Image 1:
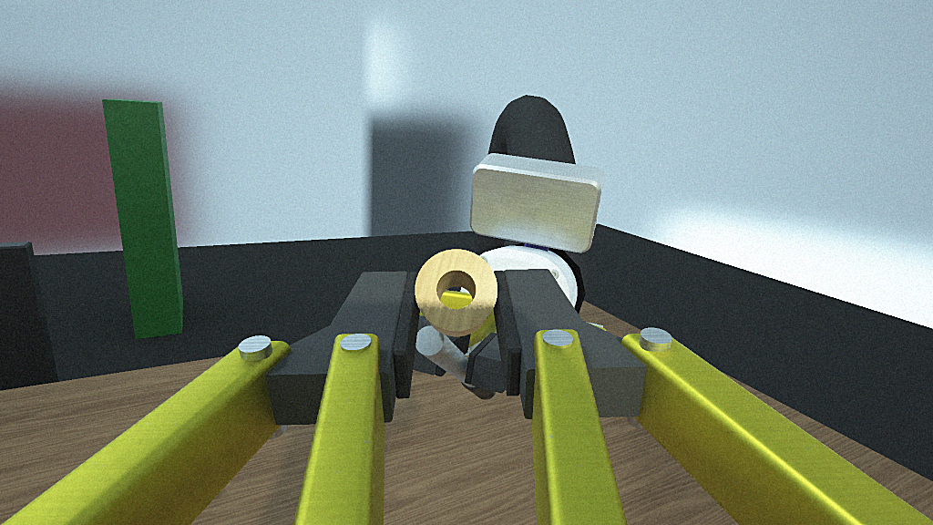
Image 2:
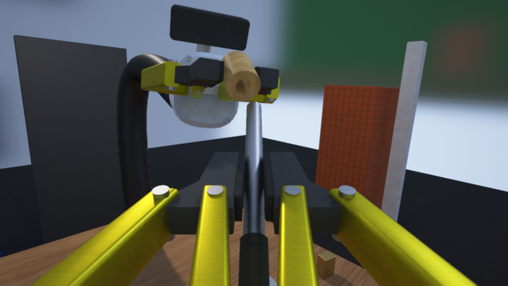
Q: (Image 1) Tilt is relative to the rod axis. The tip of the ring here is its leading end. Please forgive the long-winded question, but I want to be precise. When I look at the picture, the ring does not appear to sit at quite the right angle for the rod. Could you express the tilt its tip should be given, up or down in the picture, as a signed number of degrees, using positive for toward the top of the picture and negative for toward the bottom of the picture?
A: -10°
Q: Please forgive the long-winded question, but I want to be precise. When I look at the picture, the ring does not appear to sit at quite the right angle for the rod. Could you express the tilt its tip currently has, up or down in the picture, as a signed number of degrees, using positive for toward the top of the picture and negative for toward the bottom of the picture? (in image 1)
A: +10°
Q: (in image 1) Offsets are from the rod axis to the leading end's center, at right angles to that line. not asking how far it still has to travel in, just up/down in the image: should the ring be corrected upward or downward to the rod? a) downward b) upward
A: a
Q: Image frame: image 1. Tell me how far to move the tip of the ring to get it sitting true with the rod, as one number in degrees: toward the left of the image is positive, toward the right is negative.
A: -11°
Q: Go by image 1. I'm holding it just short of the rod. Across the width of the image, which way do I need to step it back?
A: To the left.
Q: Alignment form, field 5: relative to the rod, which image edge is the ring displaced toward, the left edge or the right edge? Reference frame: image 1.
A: Right edge
